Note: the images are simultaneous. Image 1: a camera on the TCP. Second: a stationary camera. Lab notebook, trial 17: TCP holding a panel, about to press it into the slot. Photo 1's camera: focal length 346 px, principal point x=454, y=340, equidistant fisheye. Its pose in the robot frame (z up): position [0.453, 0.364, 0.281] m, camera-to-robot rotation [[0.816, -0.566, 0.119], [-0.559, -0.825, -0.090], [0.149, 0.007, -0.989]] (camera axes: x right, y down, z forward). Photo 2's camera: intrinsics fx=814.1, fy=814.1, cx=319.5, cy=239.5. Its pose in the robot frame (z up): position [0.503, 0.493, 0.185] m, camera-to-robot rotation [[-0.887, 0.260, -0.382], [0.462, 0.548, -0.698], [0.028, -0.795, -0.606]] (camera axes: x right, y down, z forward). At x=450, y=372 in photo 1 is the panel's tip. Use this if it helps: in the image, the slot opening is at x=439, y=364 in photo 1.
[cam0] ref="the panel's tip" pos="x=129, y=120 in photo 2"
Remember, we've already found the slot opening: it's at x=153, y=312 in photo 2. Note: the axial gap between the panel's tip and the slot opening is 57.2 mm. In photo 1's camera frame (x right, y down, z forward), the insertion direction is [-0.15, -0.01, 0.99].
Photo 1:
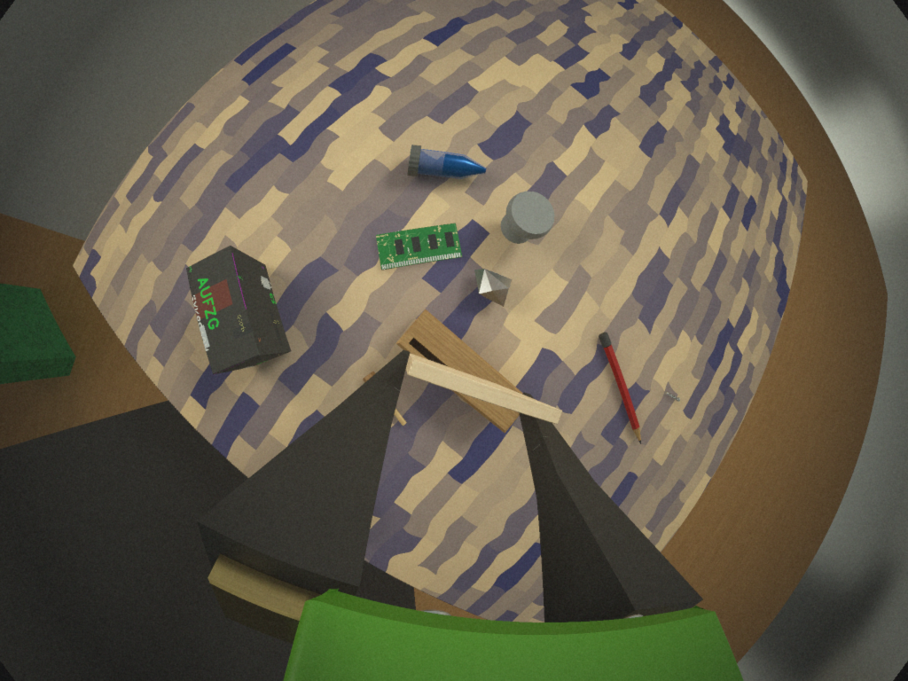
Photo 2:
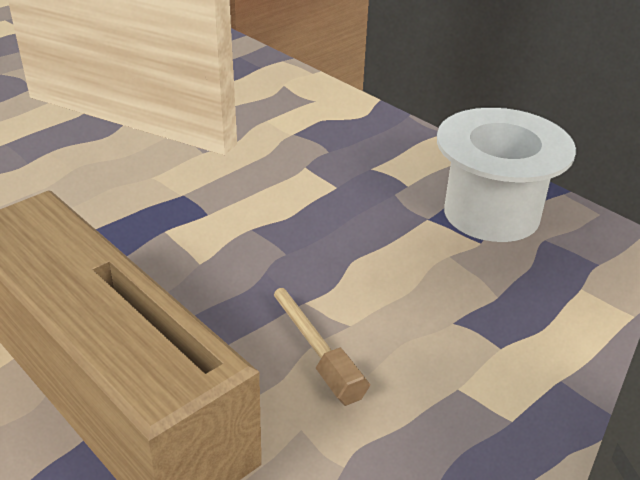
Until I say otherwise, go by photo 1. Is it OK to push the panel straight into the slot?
No. Roll the panel 20° clockwise, as seen from its rear end. Then push it straight in.
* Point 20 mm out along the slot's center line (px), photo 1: x=443, y=366
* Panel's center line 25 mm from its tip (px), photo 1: x=459, y=377
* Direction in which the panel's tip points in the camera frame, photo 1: [-0.16, 0.00, 0.99]
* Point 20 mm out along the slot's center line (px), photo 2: x=145, y=253
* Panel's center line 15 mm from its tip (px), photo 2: x=120, y=57
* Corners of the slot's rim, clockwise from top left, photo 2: x=92, y=268, x=109, y=261, x=223, y=363, x=205, y=373
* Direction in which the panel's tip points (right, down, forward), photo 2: [-0.02, 0.79, 0.61]
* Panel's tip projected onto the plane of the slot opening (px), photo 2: x=154, y=313
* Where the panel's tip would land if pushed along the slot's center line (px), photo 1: x=439, y=364
